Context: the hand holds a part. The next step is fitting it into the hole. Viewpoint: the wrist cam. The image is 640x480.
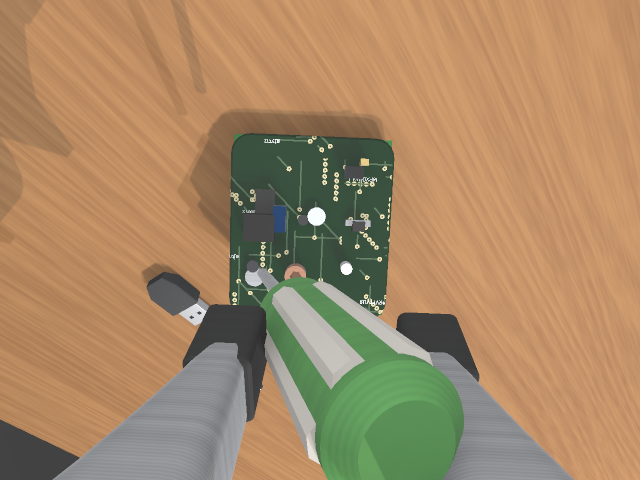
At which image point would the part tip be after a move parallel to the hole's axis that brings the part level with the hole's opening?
[267, 263]
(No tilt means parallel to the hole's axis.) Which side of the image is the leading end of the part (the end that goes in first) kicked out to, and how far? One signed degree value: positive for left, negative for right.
14°
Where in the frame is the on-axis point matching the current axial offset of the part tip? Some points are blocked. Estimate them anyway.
[293, 287]
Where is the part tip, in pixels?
[262, 272]
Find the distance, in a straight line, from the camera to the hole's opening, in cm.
15.7 cm
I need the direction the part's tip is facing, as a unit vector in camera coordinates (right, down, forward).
[-0.27, -0.11, 0.96]
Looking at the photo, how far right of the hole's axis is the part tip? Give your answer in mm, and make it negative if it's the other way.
-9.9
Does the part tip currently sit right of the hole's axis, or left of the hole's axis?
Left
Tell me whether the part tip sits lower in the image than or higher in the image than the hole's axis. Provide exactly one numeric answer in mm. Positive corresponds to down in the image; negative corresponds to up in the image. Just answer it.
-4.7
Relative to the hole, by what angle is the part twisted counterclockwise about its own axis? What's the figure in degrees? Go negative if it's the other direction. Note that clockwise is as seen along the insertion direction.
0
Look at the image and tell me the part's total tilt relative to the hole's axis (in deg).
14°
